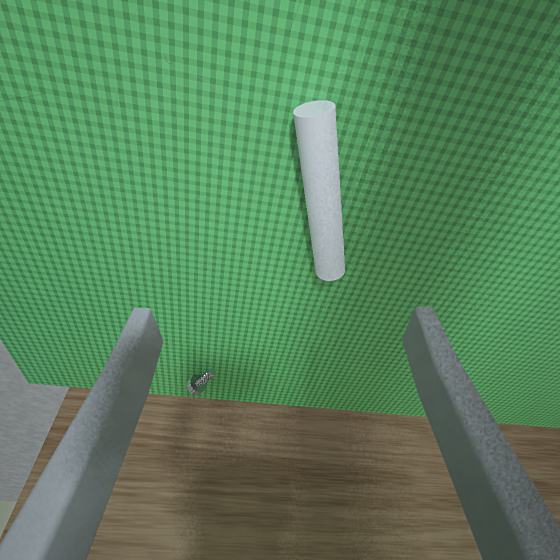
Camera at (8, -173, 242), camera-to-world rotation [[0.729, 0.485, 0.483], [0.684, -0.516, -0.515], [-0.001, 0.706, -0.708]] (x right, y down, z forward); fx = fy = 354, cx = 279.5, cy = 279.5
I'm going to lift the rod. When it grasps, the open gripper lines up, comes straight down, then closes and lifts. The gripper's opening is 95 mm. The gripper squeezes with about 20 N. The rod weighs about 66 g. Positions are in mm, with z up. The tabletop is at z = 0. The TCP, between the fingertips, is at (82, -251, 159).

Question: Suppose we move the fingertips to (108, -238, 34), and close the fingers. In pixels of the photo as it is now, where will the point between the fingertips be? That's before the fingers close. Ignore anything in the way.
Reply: (325, 179)

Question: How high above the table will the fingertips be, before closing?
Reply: 34 mm

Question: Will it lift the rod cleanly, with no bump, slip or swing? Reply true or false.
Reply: false
